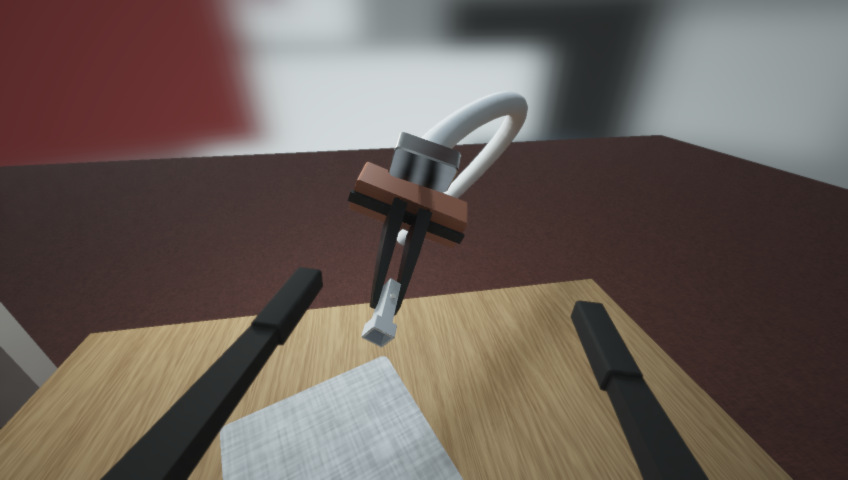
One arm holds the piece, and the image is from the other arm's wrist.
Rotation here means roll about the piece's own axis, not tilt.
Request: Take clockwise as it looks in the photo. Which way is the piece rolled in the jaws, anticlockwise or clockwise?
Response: clockwise

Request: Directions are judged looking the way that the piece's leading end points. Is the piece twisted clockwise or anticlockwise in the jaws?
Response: anticlockwise

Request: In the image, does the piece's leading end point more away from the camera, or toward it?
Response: toward

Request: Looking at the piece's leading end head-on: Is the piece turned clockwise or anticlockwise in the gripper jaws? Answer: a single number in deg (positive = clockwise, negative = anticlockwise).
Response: 15.1

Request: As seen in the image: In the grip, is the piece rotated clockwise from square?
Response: yes
